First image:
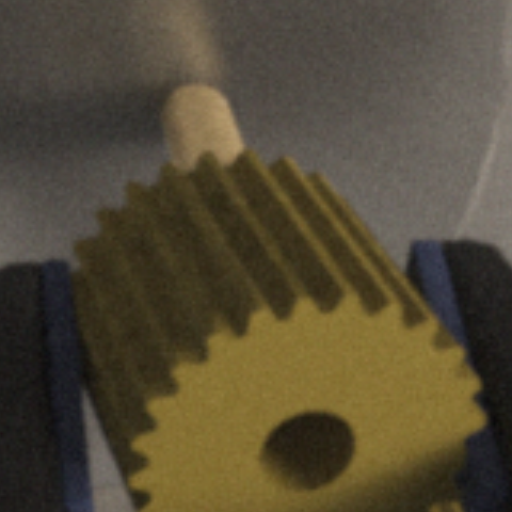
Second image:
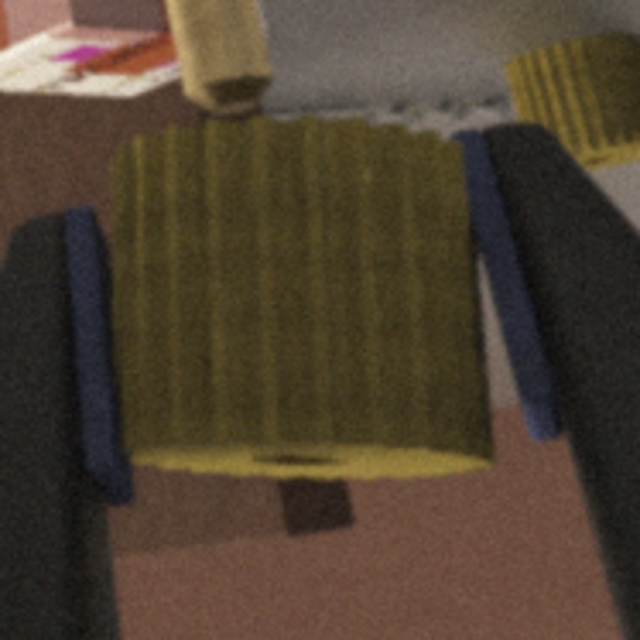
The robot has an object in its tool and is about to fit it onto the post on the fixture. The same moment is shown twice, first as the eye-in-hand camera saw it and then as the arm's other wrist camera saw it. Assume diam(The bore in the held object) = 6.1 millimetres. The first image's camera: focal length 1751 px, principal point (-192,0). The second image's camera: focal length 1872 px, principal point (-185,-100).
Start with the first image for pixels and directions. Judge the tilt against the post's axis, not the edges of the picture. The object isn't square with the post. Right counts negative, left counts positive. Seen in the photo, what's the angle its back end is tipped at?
-8°

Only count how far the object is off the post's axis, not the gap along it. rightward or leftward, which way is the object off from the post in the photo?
leftward

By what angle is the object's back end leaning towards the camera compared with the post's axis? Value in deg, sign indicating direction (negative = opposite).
-7

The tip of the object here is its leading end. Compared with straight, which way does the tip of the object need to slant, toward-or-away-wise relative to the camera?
Away from the camera

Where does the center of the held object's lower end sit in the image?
(213,288)

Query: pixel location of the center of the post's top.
(241,252)

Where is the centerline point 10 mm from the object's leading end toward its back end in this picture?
(259,369)

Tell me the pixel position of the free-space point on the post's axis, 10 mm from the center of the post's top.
(264,320)

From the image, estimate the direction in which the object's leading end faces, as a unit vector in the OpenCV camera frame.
[-0.10, -0.39, 0.92]

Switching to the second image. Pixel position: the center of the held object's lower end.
(287,160)

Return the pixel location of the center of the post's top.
(234,108)

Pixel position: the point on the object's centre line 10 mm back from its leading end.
(294,315)

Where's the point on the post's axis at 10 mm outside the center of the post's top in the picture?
(267,257)

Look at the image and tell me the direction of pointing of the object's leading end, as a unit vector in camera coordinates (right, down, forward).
[0.05, -0.93, 0.37]

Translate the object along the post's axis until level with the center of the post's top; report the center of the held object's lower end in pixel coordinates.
(273,98)

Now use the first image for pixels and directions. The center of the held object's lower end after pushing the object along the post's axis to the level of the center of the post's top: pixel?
(204,260)
